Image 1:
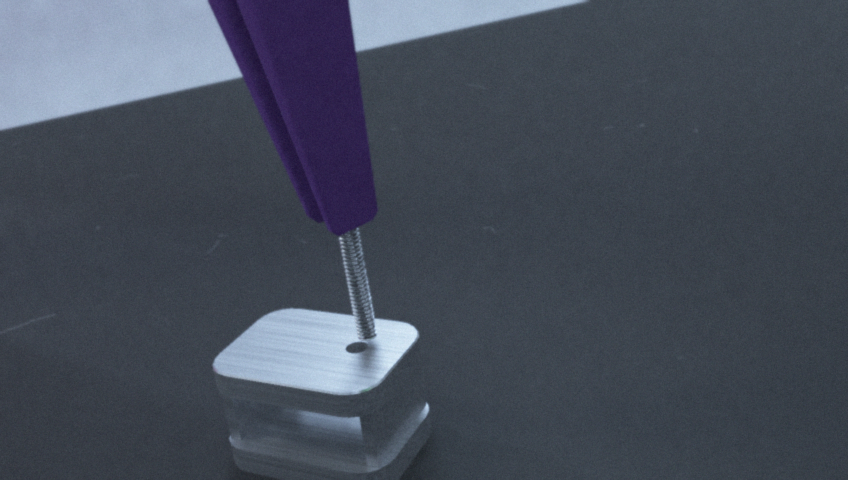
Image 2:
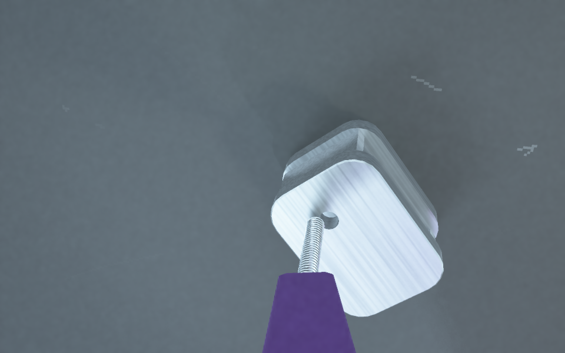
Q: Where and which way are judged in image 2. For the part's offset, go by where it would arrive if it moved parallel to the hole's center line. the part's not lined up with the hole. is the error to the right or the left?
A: to the left

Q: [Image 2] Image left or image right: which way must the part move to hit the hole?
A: Image right

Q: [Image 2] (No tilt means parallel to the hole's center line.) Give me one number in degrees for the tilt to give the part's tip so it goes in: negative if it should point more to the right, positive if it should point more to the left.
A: -2°

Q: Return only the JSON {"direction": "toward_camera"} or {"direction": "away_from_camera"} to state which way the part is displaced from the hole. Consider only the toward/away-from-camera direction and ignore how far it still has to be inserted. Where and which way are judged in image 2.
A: {"direction": "away_from_camera"}

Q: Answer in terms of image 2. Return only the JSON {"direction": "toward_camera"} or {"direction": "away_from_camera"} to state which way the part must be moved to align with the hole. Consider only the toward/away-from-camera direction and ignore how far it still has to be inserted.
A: {"direction": "toward_camera"}

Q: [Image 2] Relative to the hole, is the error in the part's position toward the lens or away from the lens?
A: Away from the lens
